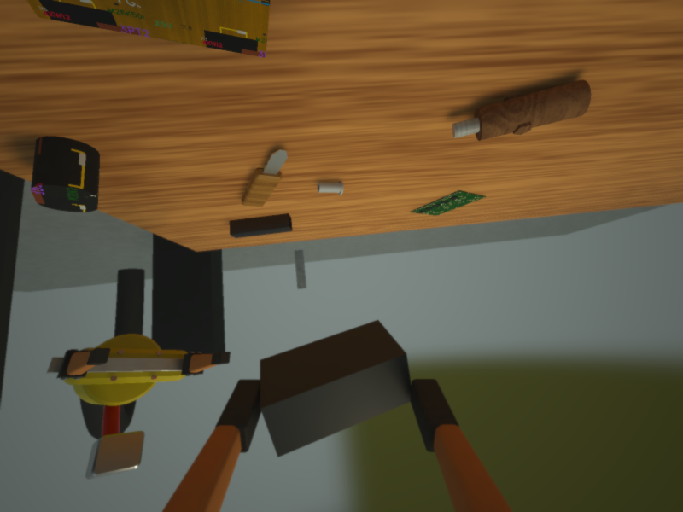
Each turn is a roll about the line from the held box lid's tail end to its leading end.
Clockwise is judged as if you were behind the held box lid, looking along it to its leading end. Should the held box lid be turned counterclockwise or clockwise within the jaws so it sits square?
Clockwise
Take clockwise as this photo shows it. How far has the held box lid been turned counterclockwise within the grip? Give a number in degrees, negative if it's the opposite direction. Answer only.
12
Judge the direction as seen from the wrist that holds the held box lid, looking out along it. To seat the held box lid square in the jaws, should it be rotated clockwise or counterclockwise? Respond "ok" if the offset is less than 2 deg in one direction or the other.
Clockwise
